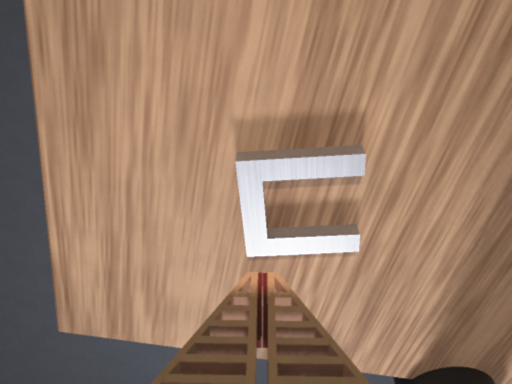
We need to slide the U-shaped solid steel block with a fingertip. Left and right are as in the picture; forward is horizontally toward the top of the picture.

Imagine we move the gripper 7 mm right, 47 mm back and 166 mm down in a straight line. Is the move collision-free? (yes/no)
no
